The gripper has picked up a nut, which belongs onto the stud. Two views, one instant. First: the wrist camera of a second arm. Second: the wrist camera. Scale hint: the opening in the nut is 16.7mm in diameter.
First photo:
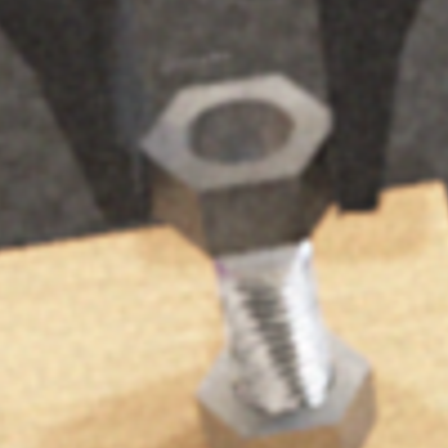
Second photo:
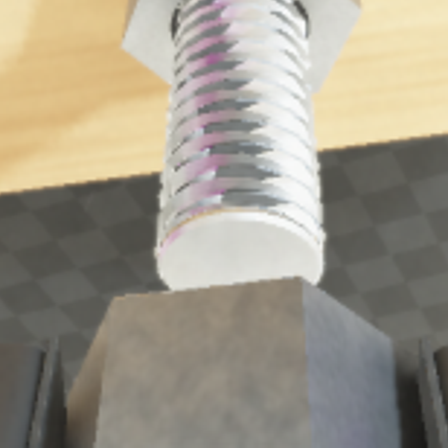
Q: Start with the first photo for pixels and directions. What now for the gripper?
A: It's lined up and straight, so push it straight on.
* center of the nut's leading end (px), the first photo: [251, 201]
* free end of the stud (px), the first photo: [259, 244]
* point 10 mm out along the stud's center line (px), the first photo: [250, 194]
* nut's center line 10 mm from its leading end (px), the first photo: [242, 150]
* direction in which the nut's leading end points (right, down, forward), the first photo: [0.00, 0.76, 0.65]
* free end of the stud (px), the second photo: [240, 268]
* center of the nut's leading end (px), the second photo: [239, 372]
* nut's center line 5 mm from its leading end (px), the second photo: [239, 442]
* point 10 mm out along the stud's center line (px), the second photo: [240, 389]
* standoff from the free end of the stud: 9 mm
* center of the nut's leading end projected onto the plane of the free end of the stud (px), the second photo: [239, 269]
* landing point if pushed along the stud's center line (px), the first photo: [259, 244]
